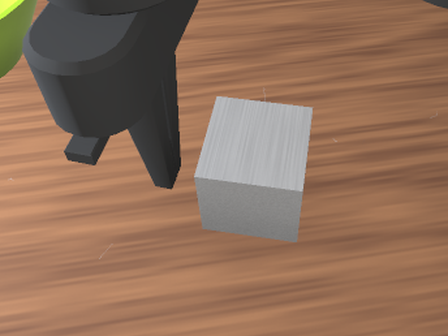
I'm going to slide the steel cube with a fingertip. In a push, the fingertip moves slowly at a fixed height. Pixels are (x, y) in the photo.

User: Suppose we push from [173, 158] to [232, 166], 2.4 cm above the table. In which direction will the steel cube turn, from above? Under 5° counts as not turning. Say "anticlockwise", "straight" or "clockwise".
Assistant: straight
